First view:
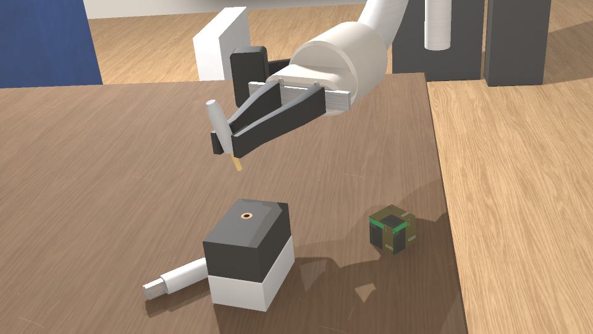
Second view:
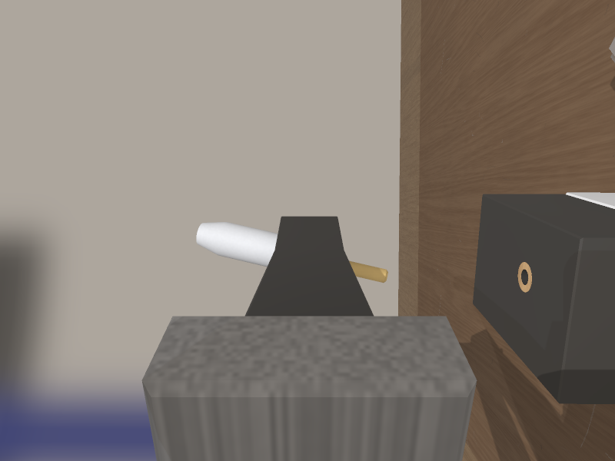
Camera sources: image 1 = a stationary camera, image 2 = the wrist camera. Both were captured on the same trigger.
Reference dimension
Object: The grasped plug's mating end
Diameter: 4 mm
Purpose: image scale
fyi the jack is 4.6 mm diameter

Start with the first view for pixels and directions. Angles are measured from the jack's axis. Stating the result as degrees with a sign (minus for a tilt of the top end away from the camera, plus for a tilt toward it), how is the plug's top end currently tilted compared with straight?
+4°
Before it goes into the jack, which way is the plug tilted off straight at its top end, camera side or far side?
Camera side
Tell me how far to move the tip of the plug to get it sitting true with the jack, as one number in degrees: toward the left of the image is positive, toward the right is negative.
14°
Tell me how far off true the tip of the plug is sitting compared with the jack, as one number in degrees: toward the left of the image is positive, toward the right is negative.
-14°
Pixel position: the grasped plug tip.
(240, 169)
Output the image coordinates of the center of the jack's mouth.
(246, 215)
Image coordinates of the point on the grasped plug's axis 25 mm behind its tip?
(227, 141)
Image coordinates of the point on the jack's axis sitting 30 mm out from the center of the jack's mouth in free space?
(241, 180)
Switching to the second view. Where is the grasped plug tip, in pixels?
(387, 276)
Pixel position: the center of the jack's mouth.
(524, 277)
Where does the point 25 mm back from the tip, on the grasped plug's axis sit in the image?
(303, 257)
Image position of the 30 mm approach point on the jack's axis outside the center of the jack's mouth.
(419, 276)
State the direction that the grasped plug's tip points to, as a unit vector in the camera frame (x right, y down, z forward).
[0.97, 0.22, -0.12]
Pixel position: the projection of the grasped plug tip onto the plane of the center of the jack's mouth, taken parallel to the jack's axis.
(523, 277)
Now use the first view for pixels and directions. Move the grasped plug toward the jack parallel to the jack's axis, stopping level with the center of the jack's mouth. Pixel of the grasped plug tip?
(246, 216)
